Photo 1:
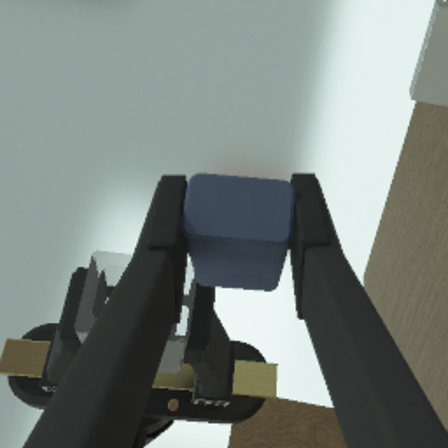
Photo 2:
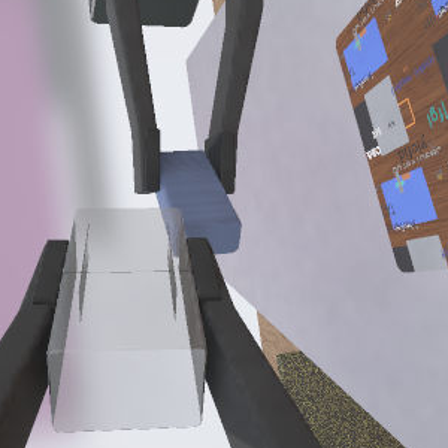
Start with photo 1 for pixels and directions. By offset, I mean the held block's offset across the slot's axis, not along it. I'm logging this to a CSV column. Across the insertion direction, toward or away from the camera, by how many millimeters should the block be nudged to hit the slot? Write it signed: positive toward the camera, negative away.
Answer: 10.1

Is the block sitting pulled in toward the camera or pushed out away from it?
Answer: Pushed out away from the camera, 10.1 mm.

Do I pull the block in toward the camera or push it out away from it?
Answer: Pull it in toward the camera, 10.1 mm.

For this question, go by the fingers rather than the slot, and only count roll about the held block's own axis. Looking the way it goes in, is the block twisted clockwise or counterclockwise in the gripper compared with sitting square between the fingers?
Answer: It's twisted clockwise in the gripper.

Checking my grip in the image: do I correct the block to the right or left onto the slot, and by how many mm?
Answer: Left, 27.4 mm

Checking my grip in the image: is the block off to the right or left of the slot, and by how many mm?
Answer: Right, 27.4 mm

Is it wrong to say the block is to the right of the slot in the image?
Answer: No

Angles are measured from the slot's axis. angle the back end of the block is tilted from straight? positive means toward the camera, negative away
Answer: +5.4°

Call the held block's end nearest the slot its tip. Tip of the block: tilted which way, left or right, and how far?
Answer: 6.3° to the right

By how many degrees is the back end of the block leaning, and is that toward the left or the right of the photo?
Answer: 6.3°, toward the left.

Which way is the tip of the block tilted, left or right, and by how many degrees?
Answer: Right, 6.3 degrees
